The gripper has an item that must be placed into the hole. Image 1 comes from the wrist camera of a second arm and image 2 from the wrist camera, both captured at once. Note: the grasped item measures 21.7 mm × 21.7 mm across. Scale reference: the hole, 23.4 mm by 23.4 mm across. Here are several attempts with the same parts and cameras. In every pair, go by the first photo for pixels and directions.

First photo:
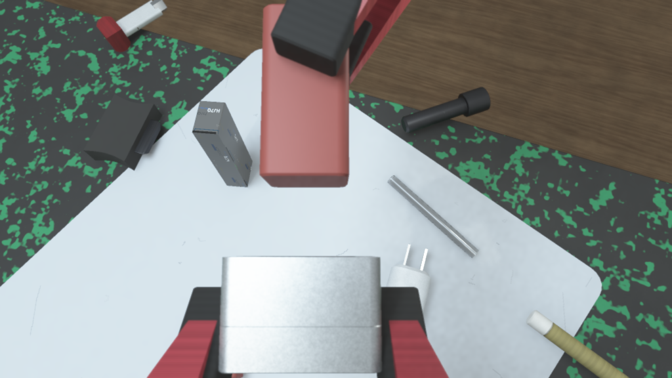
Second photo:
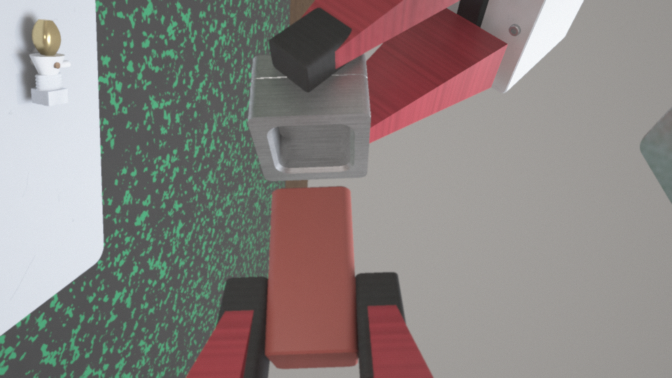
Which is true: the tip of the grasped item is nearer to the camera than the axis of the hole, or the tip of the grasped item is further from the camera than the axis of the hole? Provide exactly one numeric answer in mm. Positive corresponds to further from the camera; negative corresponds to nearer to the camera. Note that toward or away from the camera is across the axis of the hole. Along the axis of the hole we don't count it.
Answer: 0
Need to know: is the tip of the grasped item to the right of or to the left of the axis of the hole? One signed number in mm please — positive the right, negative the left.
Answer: 0
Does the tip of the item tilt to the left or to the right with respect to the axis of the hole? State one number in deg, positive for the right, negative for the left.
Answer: 0
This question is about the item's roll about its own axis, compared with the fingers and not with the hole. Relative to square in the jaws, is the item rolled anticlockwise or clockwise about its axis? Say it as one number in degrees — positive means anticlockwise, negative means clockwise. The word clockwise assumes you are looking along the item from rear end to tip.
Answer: 0
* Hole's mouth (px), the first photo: (305, 256)
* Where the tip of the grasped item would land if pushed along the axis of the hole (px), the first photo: (305, 256)
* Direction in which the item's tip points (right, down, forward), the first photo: [0.00, 0.99, -0.13]

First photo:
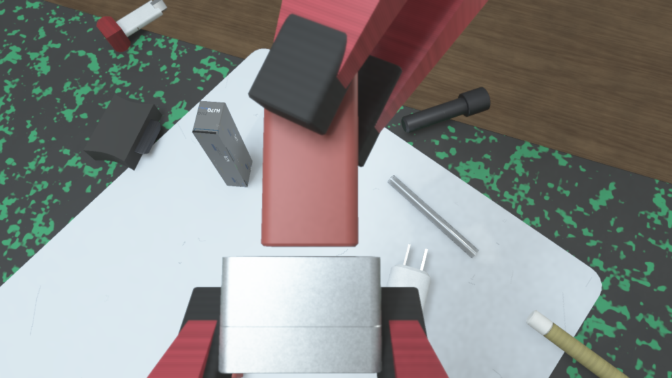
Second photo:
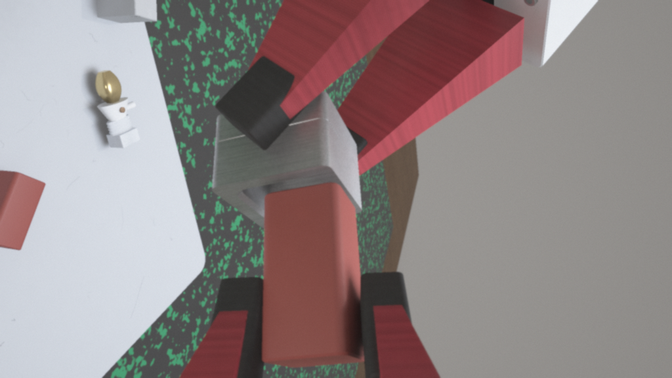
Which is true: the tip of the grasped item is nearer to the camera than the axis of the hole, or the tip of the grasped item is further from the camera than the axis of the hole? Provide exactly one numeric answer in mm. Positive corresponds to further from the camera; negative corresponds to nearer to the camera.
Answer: -7
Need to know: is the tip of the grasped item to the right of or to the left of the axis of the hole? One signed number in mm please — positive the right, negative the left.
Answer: +2
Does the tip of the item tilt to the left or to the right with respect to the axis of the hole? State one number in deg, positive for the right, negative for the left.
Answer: 0
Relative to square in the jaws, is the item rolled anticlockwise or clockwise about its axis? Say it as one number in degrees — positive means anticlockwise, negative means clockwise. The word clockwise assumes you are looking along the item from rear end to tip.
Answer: +15
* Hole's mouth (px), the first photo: (305, 256)
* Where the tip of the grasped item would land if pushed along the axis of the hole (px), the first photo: (312, 256)
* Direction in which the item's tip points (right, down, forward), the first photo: [0.00, 0.99, -0.13]

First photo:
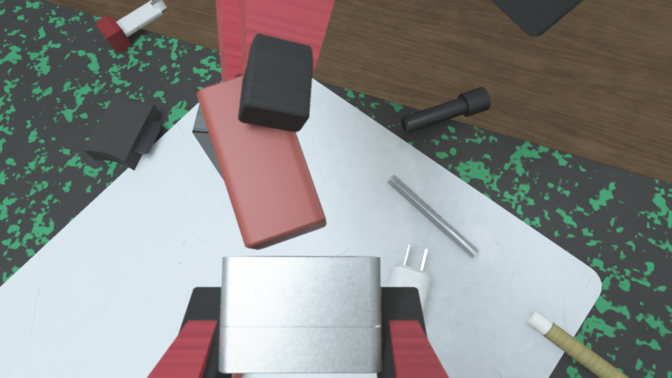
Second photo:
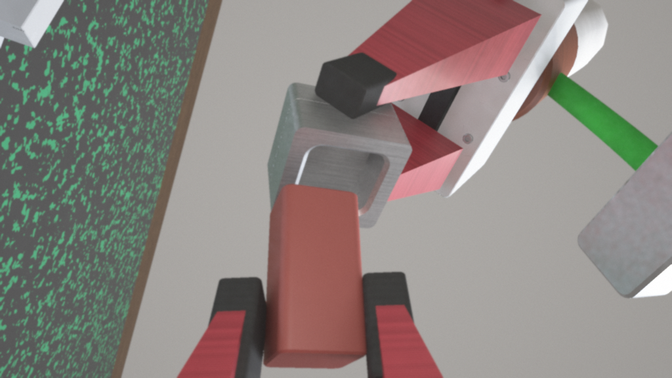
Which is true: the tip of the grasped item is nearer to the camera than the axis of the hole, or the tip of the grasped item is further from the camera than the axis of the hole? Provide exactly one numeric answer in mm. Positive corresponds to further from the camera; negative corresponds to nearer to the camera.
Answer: +8
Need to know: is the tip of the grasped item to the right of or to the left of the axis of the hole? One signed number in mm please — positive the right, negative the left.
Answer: -4
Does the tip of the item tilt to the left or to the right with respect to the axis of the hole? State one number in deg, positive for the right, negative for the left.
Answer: +19
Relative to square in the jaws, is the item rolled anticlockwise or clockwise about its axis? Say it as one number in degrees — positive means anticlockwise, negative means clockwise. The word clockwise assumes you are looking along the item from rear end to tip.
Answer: -20
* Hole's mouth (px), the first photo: (305, 256)
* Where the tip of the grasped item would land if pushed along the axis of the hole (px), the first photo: (289, 256)
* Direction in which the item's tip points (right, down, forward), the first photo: [0.33, 0.93, -0.15]
